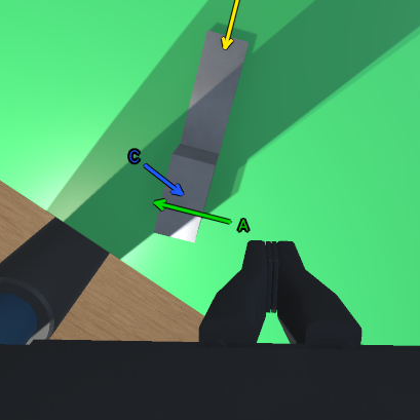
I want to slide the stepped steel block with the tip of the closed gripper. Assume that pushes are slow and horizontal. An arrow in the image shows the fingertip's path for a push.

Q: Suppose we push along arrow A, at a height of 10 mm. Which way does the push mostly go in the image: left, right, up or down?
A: left

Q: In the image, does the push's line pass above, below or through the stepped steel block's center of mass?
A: Below it

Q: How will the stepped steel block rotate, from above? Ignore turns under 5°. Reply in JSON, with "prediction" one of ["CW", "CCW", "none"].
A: {"prediction": "CW"}
